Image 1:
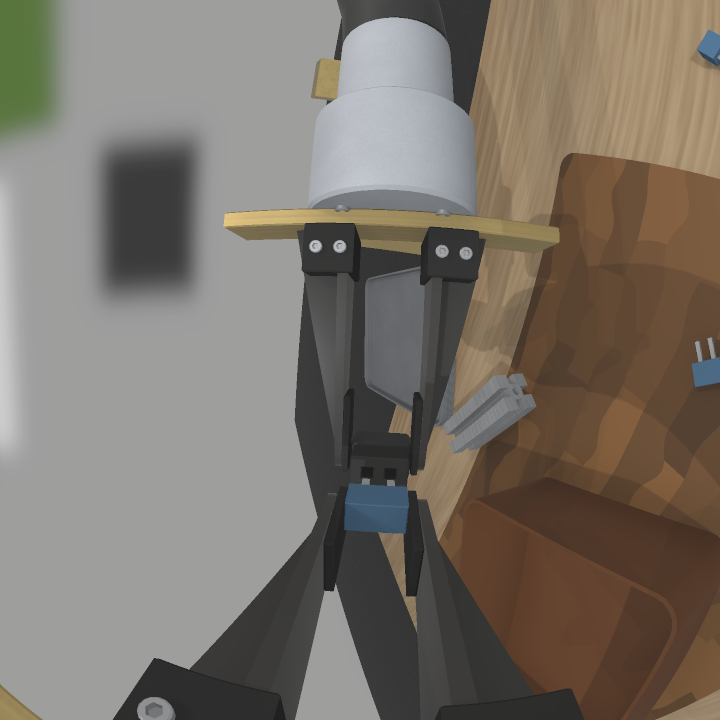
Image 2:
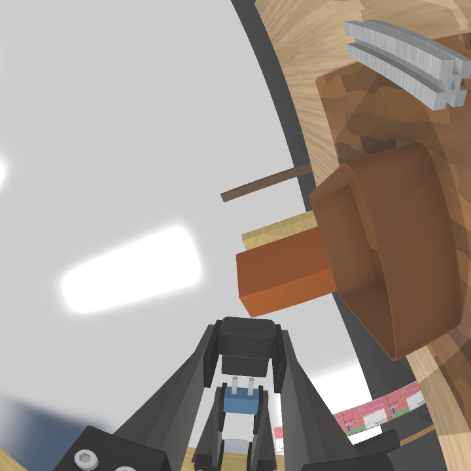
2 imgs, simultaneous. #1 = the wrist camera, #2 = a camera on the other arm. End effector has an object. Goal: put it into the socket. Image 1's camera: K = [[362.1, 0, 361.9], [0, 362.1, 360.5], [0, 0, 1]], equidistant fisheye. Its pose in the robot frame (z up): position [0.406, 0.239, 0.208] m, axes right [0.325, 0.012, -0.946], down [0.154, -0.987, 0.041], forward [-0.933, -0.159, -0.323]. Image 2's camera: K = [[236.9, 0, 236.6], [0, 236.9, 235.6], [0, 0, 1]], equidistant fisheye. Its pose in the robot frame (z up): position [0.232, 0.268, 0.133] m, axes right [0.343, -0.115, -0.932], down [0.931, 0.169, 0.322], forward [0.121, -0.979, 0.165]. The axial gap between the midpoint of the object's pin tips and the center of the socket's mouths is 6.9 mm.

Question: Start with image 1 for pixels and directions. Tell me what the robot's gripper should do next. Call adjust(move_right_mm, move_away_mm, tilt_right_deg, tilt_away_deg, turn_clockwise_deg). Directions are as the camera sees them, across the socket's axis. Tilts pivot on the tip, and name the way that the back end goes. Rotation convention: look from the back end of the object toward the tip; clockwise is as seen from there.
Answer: adjust(0.0, 0.0, 0, 0, 0)
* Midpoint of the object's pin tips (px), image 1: [378, 482]
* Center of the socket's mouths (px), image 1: [378, 473]
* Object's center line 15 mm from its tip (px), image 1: [376, 505]
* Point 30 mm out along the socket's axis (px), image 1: [375, 520]
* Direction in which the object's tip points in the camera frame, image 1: [0.07, -0.13, 0.99]
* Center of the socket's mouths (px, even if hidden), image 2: [244, 368]
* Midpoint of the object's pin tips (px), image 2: [243, 378]
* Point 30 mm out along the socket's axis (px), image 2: [240, 408]
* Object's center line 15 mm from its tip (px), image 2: [241, 398]
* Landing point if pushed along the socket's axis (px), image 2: [244, 368]
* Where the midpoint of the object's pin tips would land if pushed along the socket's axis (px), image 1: [378, 473]
